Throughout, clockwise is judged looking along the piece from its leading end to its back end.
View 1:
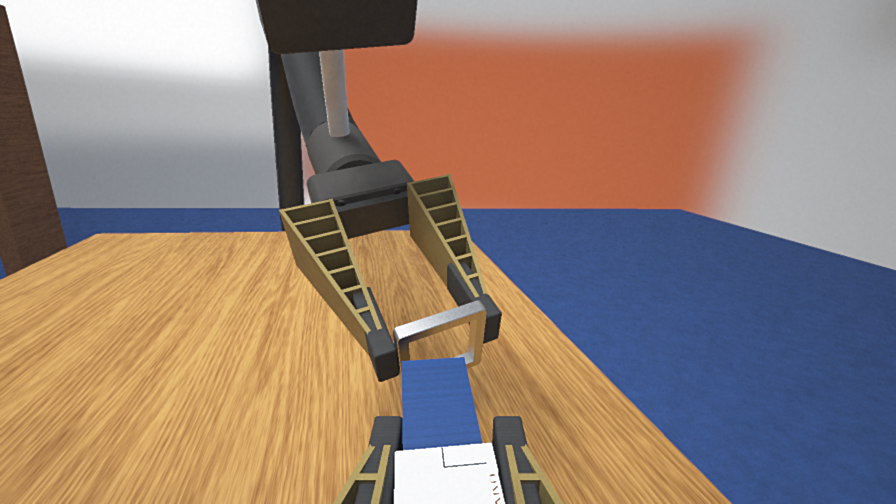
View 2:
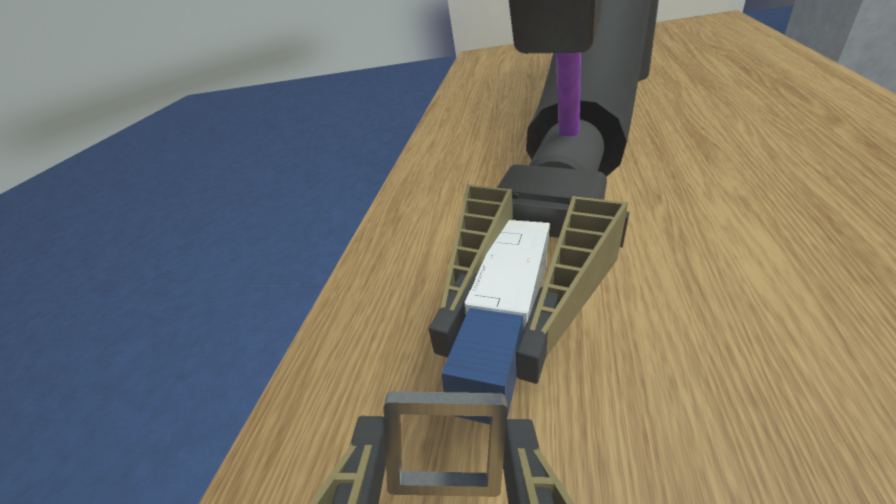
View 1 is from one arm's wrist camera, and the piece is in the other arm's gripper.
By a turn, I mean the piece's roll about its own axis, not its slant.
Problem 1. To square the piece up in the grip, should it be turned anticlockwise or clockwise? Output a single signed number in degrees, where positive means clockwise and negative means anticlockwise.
0
